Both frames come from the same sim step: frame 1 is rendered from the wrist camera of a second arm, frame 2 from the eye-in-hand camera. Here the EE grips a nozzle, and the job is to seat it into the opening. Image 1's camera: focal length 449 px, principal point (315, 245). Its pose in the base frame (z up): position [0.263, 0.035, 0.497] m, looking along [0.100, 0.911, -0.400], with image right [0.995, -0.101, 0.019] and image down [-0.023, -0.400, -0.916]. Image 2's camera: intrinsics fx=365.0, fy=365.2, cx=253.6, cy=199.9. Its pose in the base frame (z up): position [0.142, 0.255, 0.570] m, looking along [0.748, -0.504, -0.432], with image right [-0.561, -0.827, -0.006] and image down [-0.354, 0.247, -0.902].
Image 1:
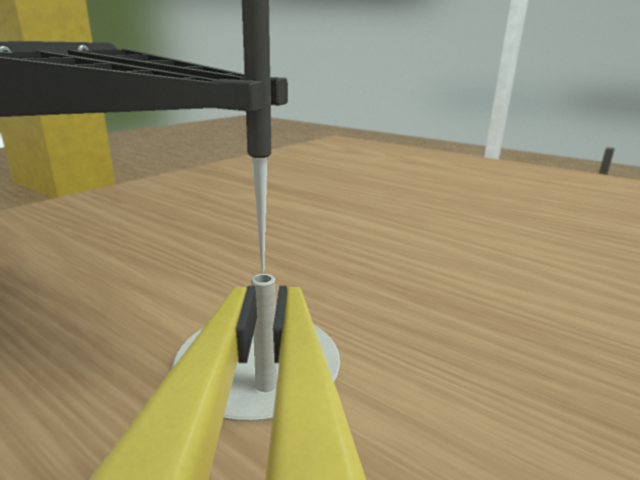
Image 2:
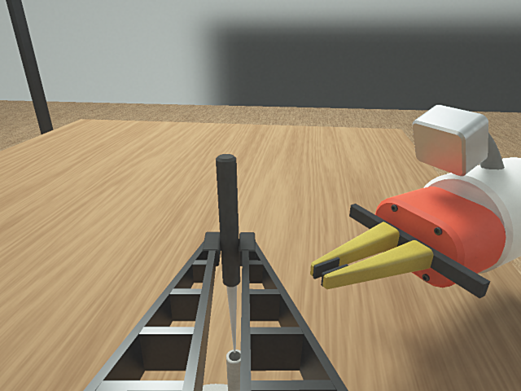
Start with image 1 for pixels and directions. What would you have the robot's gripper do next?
It's lined up and straight, so push it straight in.
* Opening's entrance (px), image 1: (263, 278)
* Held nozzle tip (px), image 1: (262, 272)
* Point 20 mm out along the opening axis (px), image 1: (261, 230)
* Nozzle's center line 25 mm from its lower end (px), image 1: (261, 209)
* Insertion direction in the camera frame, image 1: [-0.02, 0.92, 0.40]
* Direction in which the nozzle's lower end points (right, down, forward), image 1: [-0.02, 0.92, 0.40]
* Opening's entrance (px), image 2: (234, 355)
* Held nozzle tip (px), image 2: (234, 352)
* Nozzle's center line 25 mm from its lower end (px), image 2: (233, 314)
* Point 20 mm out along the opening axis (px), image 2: (233, 326)
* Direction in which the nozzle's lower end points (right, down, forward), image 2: [0.01, 0.90, 0.43]
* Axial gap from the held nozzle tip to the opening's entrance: 0.28 cm
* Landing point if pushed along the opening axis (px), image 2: (234, 355)
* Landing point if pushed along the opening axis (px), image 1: (262, 278)
